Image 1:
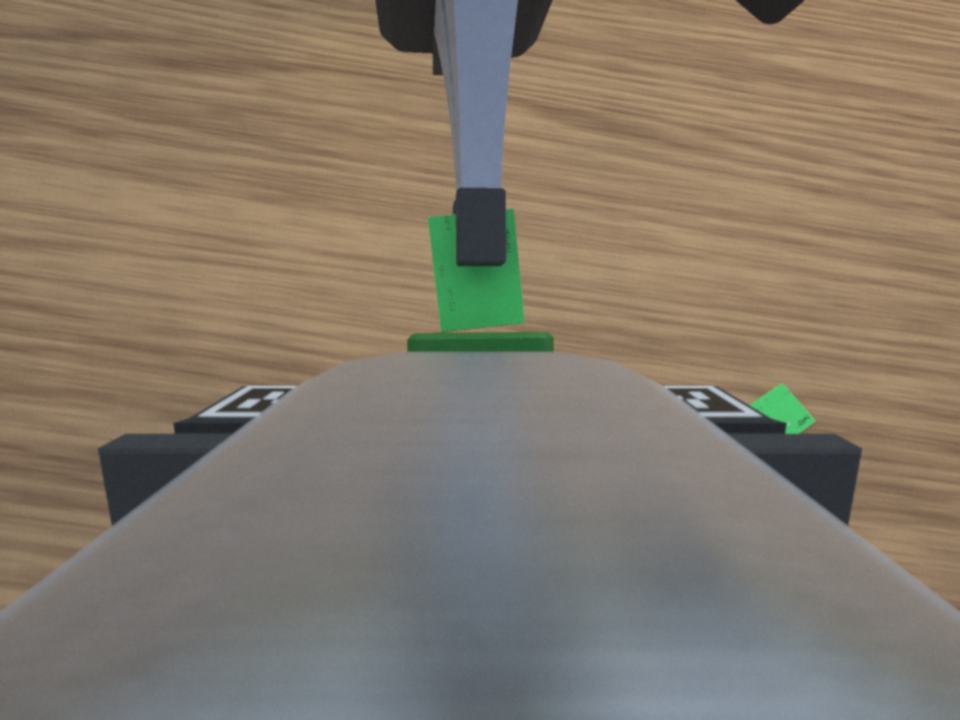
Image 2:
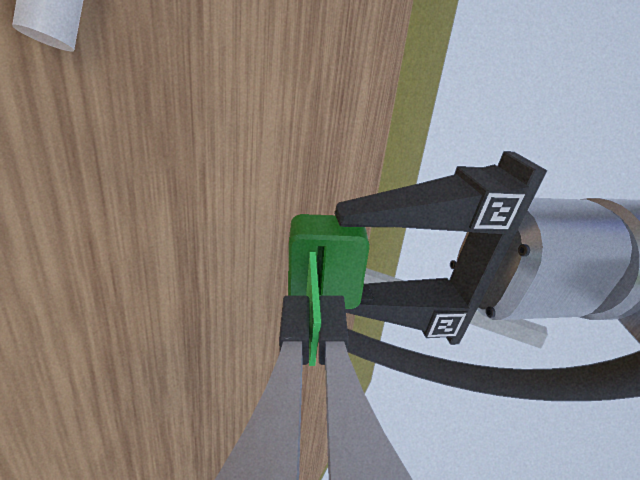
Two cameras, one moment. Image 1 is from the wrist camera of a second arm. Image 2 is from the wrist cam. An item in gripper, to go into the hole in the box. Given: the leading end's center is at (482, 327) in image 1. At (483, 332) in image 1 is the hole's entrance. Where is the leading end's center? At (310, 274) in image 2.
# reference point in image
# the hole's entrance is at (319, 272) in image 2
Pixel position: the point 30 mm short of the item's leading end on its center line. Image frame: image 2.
(314, 340)
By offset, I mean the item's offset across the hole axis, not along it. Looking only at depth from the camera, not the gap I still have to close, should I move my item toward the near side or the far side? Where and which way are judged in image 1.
Toward the near side.
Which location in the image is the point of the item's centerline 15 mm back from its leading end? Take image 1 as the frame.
(477, 274)
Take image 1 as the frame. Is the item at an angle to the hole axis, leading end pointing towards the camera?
No
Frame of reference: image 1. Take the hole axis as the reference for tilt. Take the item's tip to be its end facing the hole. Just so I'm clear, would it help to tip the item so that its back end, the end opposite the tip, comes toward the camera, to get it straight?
No
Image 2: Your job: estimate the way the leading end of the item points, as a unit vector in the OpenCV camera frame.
[-0.05, -0.64, 0.77]
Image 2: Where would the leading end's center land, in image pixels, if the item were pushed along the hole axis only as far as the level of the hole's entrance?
(310, 272)
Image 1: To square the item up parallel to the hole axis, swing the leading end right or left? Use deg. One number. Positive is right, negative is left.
-5.4
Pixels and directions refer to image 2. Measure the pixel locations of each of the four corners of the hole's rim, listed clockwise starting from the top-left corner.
(317, 247), (324, 247), (320, 296), (314, 295)
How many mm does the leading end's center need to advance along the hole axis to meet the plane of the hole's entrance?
1.3 mm
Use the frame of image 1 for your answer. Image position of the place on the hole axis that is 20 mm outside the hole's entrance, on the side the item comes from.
(483, 260)
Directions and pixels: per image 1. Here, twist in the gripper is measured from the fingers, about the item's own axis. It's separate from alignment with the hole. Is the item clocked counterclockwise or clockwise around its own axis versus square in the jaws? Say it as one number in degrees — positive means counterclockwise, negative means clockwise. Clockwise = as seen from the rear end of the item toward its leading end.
-4.0
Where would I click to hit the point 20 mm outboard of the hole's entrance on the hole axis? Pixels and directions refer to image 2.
(320, 309)
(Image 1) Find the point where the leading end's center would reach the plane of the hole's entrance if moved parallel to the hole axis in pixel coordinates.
(482, 332)
